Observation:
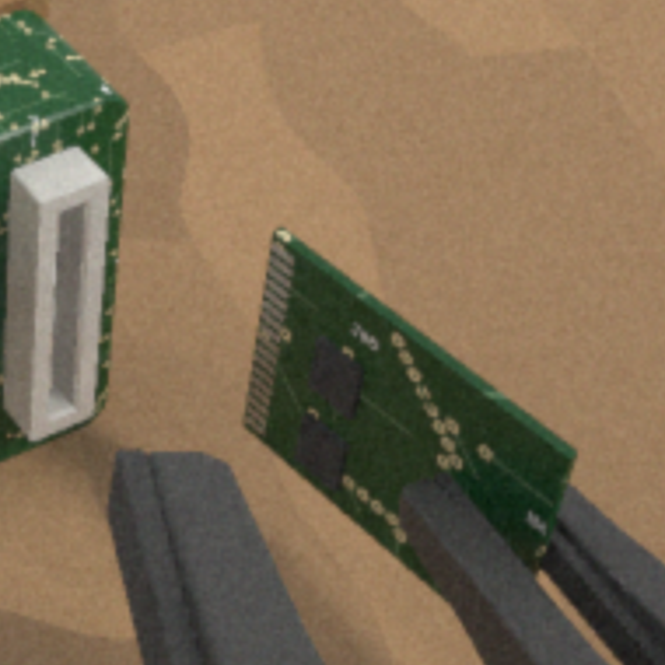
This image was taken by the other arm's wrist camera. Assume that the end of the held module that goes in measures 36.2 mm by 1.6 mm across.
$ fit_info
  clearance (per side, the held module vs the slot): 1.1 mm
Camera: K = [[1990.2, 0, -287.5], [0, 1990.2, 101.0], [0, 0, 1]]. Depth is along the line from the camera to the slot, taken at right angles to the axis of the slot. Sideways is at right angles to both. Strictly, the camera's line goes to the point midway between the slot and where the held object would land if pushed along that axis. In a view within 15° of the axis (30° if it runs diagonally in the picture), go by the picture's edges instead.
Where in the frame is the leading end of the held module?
x=260, y=329
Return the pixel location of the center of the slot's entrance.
x=68, y=316
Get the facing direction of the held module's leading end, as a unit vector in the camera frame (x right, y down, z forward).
[-0.54, -0.51, 0.66]
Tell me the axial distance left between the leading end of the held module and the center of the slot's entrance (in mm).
14 mm
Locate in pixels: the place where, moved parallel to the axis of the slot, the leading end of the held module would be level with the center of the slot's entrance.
x=195, y=261
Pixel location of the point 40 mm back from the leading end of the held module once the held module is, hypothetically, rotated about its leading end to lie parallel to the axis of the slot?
x=476, y=553
